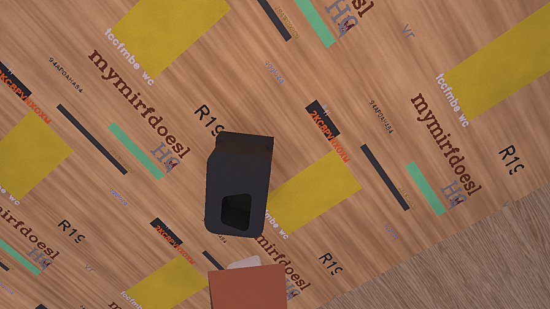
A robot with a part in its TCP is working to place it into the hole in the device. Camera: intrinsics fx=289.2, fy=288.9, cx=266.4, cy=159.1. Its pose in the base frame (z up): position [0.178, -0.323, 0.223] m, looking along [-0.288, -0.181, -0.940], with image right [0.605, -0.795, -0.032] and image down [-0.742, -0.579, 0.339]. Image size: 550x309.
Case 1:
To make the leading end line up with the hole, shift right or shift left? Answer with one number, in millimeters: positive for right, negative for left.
-12.4
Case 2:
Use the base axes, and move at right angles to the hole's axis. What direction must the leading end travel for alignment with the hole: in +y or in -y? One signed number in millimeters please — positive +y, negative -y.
12.8
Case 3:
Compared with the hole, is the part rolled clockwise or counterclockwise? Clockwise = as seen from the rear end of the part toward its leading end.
Counterclockwise
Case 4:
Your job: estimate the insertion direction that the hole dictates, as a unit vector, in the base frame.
[0.00, 0.00, -1.00]
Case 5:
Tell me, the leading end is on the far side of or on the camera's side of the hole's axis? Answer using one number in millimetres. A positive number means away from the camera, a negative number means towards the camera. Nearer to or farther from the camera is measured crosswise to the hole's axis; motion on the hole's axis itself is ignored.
3.8
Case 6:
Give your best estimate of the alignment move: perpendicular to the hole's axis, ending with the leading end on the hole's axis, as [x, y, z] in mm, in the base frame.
[-1.9, 12.8, 0.0]
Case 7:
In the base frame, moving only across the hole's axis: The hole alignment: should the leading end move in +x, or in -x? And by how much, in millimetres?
-x, 1.9 mm
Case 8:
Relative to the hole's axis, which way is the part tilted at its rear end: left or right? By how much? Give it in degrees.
Right, 10°
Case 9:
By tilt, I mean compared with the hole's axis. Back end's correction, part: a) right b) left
b
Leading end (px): (244, 276)
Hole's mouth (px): (235, 211)
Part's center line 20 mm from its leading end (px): (247, 307)
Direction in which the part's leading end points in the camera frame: [-0.15, -0.32, 0.94]
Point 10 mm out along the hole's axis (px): (233, 219)
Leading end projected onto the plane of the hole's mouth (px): (252, 219)
